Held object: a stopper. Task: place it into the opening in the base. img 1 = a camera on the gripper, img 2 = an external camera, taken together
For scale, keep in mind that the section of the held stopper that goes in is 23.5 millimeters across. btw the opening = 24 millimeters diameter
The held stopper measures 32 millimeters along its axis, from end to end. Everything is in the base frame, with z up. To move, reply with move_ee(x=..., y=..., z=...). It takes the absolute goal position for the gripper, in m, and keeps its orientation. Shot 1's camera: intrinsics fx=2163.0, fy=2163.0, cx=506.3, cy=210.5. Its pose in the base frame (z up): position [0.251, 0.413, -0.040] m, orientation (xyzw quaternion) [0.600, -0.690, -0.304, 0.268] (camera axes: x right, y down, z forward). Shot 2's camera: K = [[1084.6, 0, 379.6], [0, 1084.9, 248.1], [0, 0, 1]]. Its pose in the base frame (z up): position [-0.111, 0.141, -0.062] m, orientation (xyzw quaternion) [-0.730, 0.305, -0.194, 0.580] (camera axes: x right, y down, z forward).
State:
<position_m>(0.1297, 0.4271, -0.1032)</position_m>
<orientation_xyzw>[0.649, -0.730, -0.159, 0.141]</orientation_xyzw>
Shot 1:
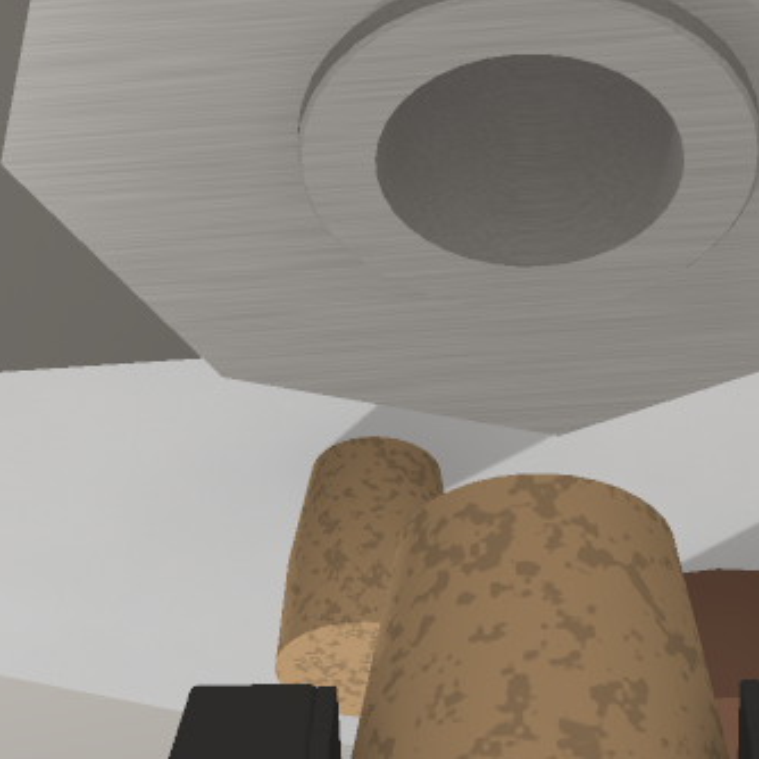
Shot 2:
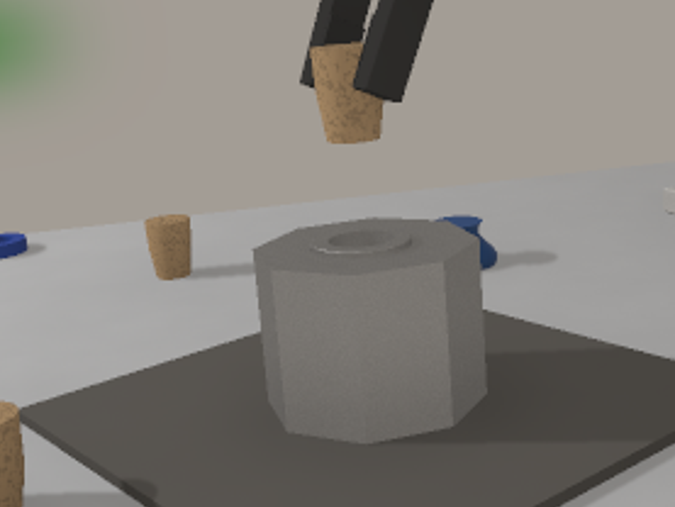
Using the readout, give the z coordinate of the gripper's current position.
-0.1032
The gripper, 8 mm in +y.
move_ee(x=0.1297, y=0.4351, z=-0.1032)
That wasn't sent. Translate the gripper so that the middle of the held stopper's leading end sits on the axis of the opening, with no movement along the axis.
move_ee(x=0.1296, y=0.4271, z=-0.1032)
